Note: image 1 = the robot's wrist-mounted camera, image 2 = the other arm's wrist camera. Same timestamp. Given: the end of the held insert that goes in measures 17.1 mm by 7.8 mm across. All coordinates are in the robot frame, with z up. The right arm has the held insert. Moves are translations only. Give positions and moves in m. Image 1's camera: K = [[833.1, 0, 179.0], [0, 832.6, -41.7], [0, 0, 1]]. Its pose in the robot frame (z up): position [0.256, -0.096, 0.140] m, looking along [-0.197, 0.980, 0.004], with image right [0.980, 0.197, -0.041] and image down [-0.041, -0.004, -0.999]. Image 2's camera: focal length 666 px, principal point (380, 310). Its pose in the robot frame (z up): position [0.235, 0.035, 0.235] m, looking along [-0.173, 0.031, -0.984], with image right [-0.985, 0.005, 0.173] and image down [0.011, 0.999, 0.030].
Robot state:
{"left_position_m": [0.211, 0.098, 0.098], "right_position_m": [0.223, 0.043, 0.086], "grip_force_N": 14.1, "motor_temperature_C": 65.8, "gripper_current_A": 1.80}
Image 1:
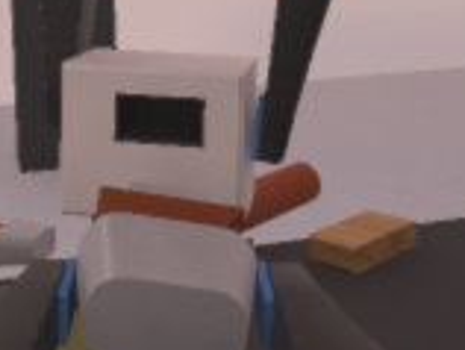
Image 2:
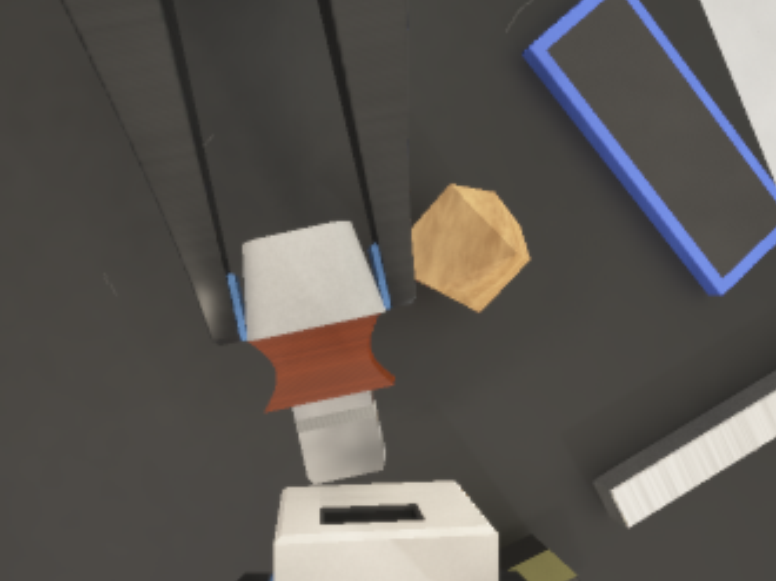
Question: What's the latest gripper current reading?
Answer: 1.80 A
